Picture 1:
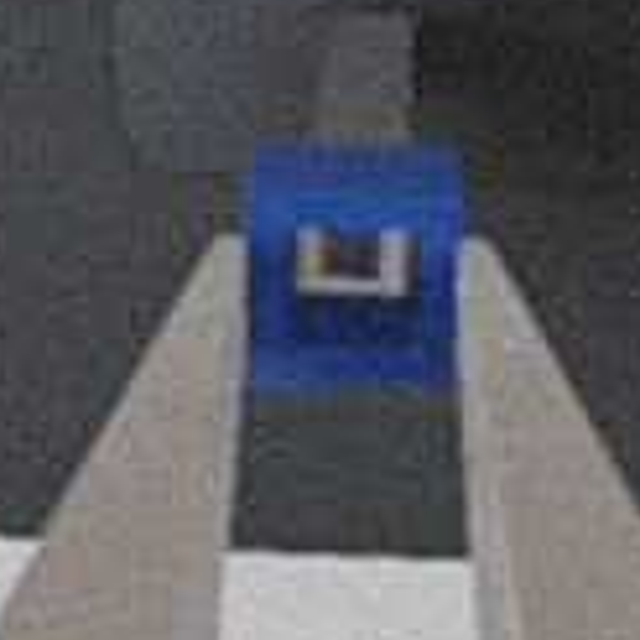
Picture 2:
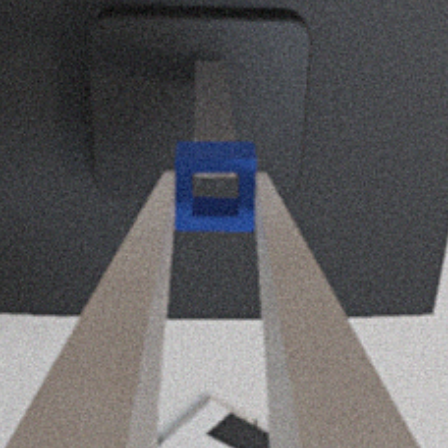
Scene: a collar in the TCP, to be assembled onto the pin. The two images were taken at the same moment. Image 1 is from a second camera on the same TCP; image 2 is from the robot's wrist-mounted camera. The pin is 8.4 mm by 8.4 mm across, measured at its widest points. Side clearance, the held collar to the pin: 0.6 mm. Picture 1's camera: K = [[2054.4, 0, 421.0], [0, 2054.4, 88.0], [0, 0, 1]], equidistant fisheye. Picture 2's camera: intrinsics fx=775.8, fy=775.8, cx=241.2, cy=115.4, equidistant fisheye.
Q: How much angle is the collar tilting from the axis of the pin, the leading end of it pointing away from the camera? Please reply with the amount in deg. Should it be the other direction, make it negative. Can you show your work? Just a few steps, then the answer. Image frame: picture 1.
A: Leading end at (352, 237)
10 mm back along its center line: (351, 293)
If it were straight, that would be at (347, 288)
The difference has a component of 4.4 px away from the camera
At about 12.18 px/mm, that's 4.4 / 12.18 = 0.4 mm
Its tail end leans asin(0.4 / 10) = 2° that way, so its leading end points toward the camera
Answer: -2
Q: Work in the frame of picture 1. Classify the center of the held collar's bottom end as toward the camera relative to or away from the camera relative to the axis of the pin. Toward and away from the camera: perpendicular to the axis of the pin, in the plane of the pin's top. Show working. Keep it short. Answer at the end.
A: Picture 1: leading end at (352, 237), pin at (352, 252)
Picture 2: leading end at (215, 176), pin at (215, 162)
Let g be the gap along the axis, d the offset away from picture 1's camera, and s the offset to the right in picture 1
s ≈ -0.1 mm
In picture 1 it looks -1.2 mm out along the axis: 0.39 g + 0.92 d = -1.2
In picture 2 it looks 2.8 mm out along the axis: 0.44 g - 0.89 d - 0.13 s = 2.8
Solving: g = 2.0 mm, d = -2.1 mm
Answer: toward
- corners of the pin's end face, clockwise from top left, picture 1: (323, 224), (382, 226), (380, 281), (321, 278)
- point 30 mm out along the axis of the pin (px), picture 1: (335, 423)
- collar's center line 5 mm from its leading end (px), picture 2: (215, 186)
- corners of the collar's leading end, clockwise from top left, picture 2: (176, 140), (254, 141), (252, 210), (177, 210)
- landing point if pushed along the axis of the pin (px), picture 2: (215, 172)
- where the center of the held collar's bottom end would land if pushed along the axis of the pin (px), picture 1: (353, 228)
